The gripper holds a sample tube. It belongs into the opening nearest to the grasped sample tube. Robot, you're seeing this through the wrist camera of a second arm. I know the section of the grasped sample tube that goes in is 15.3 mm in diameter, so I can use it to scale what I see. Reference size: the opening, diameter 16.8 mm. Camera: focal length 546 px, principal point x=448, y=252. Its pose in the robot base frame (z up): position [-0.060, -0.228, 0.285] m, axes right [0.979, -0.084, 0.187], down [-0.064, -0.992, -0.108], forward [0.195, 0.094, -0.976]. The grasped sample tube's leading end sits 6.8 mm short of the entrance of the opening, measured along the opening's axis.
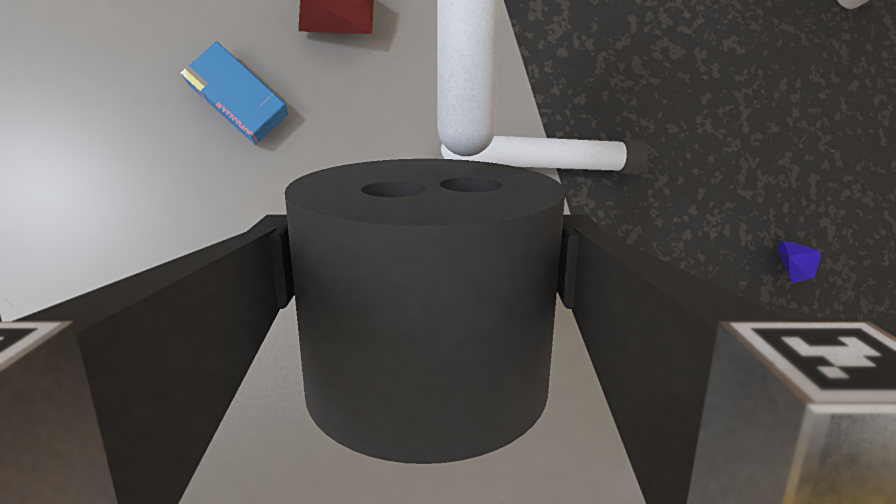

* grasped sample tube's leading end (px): x=466, y=155
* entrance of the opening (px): x=470, y=184
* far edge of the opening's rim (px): x=470, y=177
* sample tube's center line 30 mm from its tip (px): x=468, y=34
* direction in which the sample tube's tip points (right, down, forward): [-0.01, 0.94, 0.35]
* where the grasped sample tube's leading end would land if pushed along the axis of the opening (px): x=465, y=180
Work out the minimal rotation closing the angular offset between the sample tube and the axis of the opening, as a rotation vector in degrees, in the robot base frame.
[0, 0, 0]
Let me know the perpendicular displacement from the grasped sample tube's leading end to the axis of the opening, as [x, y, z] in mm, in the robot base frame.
[0.3, -2.0, 4.1]
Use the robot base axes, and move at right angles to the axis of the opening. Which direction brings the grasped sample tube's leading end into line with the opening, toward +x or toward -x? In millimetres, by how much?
+x, 0.3 mm
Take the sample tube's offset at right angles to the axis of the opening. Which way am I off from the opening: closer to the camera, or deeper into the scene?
Deeper into the scene.
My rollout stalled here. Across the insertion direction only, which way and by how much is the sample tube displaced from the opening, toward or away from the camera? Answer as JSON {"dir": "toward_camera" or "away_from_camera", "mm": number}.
{"dir": "away_from_camera", "mm": 4.4}
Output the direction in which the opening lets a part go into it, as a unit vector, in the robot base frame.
[0.00, -0.90, -0.44]
